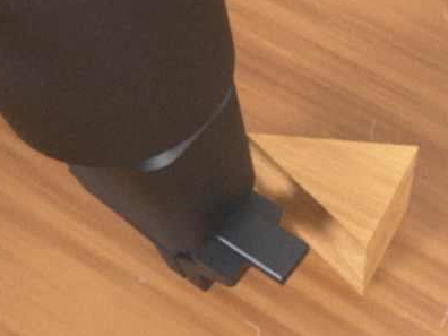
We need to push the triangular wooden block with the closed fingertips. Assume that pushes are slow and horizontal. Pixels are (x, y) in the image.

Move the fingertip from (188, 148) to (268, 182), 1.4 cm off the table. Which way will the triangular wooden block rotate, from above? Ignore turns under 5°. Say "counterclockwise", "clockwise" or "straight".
straight
